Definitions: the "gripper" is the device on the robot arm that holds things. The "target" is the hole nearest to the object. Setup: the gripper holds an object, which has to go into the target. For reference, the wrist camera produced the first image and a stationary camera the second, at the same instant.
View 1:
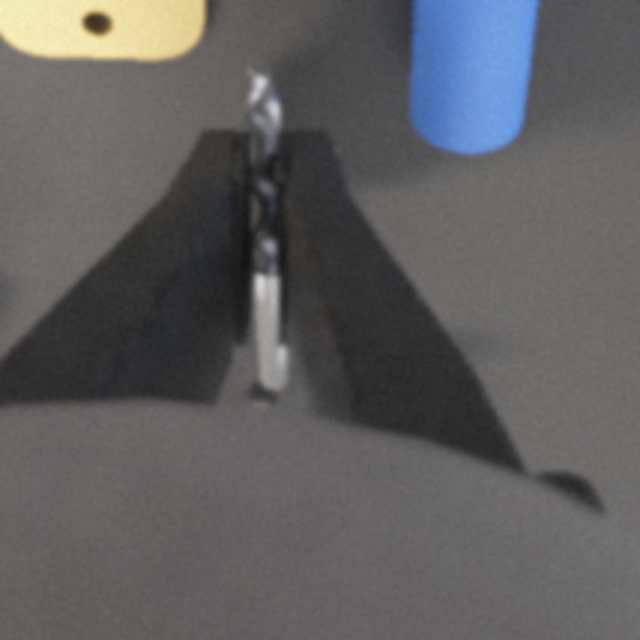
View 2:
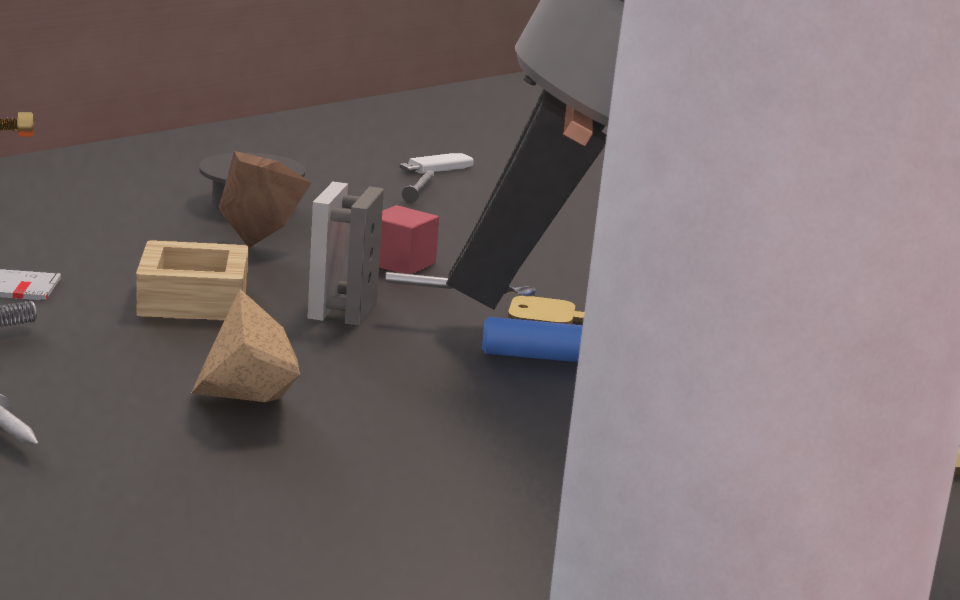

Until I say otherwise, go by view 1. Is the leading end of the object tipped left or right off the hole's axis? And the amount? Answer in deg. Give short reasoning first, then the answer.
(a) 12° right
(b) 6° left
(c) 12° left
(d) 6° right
Leading end at [274, 379]
50 mm back along its center line: [261, 117]
If it were straight, that would be at [309, 118]
The difference has a component of 47.6 px left
At about 9.22 px/mm, that's 47.6 / 9.22 = 5.2 mm
Its back end leans asin(5.2 / 50) = 6° that way, so its leading end points right
Answer: d
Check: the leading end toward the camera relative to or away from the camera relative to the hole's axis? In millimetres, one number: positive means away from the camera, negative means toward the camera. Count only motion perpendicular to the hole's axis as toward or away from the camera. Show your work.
View 1: leading end at [274, 379], hole at [261, 392]
View 2: leading end at [385, 277], hole at [369, 278]
Let g be the gap along the axis, d the offset away from view 1's camera, and s the offset to the right in view 1
s ≈ 1.6 mm
In view 1 it looks 2.1 mm out along the axis: 0.55 g + 0.83 d - 0.01 s = 2.1
In view 2 it looks 5.8 mm out along the axis: 0.98 g + 0.05 d - 0.2 s = 5.8
Solving: g = 6.3 mm, d = -1.6 mm
Answer: -1.6
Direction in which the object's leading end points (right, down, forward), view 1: [0.00, 0.75, 0.67]
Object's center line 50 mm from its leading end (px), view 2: [516, 290]
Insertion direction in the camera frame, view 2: [-0.98, -0.14, 0.14]
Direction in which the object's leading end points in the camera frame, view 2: [-0.99, -0.10, 0.04]
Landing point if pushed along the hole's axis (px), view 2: [369, 274]
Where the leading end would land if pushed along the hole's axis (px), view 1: [271, 403]
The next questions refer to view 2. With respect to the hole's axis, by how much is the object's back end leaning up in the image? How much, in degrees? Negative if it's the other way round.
2
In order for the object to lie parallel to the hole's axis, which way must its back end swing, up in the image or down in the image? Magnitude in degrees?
Down, 2°
